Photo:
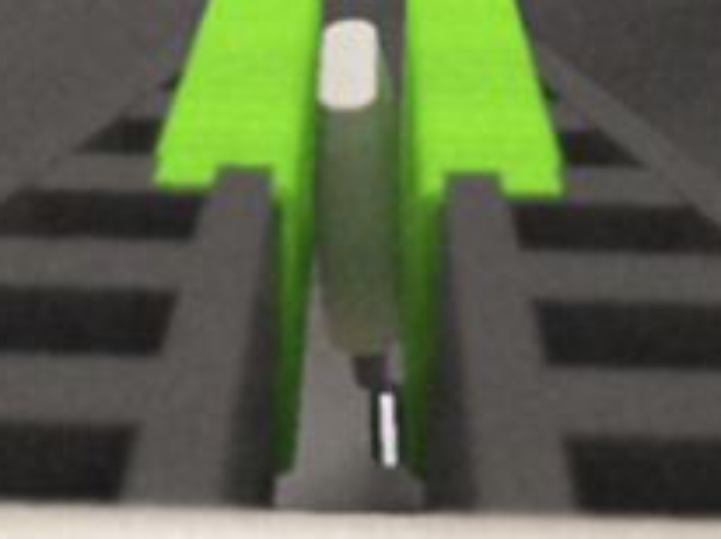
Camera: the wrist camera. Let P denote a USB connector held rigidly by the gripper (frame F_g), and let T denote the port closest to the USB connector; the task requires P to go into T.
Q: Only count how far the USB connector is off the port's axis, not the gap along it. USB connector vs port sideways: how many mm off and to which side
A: 1.5 mm, left

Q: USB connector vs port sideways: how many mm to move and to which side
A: 1.5 mm, right

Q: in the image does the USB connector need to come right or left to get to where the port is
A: right

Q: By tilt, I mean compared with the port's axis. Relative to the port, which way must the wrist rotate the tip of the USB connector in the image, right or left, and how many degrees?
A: Left, 4 degrees

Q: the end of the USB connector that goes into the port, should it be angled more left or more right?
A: left

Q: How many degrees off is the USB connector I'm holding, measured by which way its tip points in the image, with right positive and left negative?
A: 4°

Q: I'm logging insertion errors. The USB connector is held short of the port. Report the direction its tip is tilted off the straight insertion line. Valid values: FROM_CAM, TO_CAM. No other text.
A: FROM_CAM

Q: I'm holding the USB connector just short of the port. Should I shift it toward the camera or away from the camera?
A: I should shift it away from the camera.
